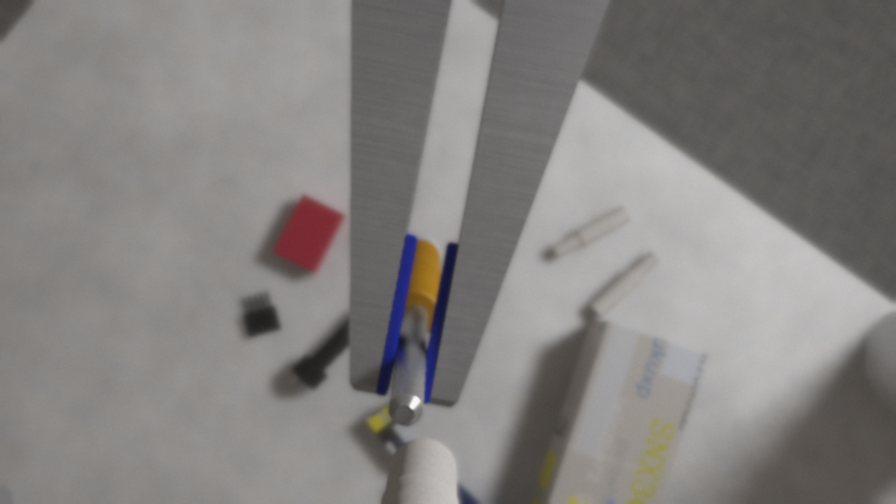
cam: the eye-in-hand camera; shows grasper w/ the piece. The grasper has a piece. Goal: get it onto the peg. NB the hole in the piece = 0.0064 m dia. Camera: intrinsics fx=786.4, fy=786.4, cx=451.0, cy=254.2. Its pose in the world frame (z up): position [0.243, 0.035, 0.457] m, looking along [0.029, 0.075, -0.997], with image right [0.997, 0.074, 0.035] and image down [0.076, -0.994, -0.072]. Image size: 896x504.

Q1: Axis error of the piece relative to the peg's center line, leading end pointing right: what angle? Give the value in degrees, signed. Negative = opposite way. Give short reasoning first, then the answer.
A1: Leading end at [422, 468]
10 mm back along its center line: [420, 502]
If it were straight, that would be at [421, 503]
The difference has a component of 1.3 px left
At about 6.81 px/mm, that's 1.3 / 6.81 = 0.2 mm
Its back end leans asin(0.2 / 10) = 1° that way, so its leading end points right
Answer: 1

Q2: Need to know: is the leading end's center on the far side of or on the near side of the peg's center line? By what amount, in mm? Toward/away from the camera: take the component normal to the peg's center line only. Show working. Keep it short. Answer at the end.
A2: Leading end at [422, 468], peg at [405, 413]
Gap along the axis ≈ 7.1 mm
Pushed straight on, it lands at [423, 446]
Its miss has a component of 31.7 px to the far side
Scale that way ≈ 5.47 px/mm
Offset = 31.7 / 5.47 = 5.8 mm
Answer: Far side, 5.8 mm

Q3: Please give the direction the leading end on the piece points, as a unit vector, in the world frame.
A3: [0.02, 0.31, -0.95]

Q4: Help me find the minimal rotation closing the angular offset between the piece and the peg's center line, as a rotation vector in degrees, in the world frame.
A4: [0, 1, 0]

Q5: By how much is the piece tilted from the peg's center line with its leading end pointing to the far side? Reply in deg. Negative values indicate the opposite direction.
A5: 0

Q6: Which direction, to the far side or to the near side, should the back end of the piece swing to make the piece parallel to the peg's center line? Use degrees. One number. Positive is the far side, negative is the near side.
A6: 0

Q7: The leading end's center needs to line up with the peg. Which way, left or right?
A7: Left

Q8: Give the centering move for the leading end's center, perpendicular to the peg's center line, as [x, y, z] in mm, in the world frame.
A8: [-3.6, 5.5, 1.8]

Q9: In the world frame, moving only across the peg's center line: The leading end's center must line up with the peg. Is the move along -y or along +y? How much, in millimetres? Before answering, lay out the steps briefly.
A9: Move right ≈ -3.5 mm, along [1.00, 0.00, 0.00]
Move to the far side ≈ -5.8 mm, along [0.00, -0.95, -0.32]
y: -3.5 × 0.0 + -5.8 × -0.95 = 5.5 mm
Answer: +y, 5.5 mm

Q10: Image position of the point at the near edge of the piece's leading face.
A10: [425, 437]

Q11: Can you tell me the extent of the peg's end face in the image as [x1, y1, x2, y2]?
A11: [395, 405, 414, 422]

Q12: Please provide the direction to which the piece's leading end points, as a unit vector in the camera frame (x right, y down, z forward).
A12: [0.01, -0.24, 0.97]
